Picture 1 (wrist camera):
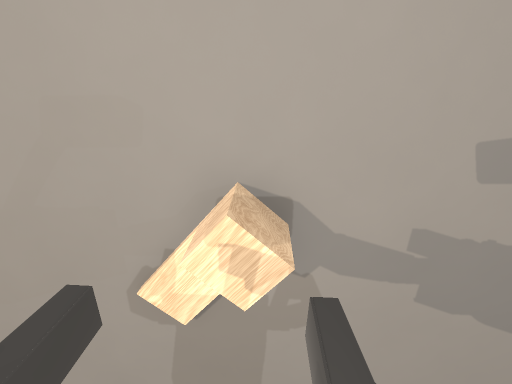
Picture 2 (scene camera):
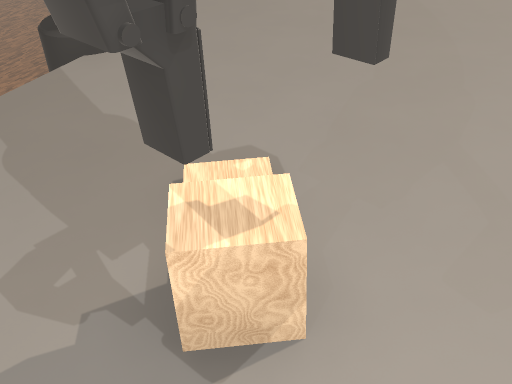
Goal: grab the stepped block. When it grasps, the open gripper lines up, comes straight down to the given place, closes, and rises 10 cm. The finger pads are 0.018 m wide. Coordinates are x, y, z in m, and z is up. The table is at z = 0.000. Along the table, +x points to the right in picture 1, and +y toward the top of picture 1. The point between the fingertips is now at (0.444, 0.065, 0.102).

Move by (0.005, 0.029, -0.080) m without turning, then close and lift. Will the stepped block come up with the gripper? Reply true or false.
false

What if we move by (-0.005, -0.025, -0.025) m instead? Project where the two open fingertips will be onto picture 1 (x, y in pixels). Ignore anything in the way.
(131, 305) and (286, 313)

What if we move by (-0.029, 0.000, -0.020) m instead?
(61, 267) and (231, 275)

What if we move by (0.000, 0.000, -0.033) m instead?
(141, 251) and (298, 258)
